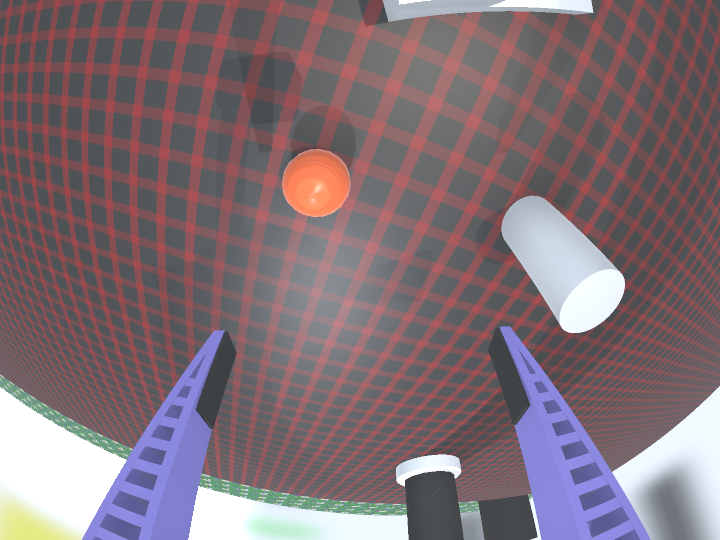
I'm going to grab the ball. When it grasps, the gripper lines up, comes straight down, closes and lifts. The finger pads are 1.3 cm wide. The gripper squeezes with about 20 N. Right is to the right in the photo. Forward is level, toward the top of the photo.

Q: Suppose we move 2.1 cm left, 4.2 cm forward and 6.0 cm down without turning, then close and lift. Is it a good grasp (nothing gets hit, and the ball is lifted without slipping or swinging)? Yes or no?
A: Yes

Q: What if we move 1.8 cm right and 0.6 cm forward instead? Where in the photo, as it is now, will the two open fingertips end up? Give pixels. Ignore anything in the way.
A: (273, 333) and (535, 325)

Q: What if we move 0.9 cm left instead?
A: (212, 340) and (470, 340)

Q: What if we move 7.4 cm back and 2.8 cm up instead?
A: (262, 472) and (461, 470)

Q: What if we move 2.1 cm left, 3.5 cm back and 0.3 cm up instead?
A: (212, 391) and (428, 396)

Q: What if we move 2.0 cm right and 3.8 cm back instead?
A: (293, 397) and (505, 388)

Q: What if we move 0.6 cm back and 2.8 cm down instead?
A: (252, 306) and (470, 303)

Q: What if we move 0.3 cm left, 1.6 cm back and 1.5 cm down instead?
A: (244, 341) and (467, 338)
